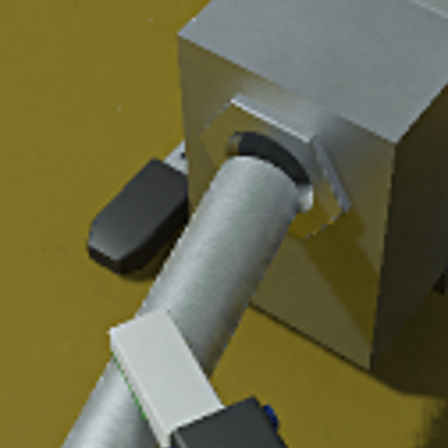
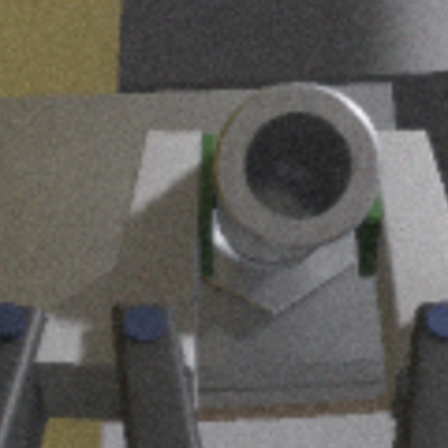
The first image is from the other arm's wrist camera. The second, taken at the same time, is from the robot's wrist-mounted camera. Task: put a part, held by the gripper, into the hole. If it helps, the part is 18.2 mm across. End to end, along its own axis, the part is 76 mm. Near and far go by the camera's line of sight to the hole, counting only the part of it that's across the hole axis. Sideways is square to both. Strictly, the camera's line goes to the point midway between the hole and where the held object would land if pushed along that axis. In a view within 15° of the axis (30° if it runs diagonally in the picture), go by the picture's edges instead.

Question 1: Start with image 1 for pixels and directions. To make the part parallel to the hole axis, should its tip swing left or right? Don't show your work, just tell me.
Right
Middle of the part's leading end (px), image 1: (260, 188)
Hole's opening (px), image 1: (269, 173)
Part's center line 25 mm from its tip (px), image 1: (209, 279)
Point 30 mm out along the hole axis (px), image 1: (181, 269)
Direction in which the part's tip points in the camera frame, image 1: [0.38, -0.78, 0.50]
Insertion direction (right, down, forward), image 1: [0.56, -0.69, 0.45]
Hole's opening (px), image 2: (268, 211)
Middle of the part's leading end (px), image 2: (269, 209)
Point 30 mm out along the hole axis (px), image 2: (274, 159)
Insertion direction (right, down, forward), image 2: [0.04, 0.47, 0.88]
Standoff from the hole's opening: 4.4 mm
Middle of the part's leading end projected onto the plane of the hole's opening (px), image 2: (268, 215)
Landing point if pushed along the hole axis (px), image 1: (272, 174)
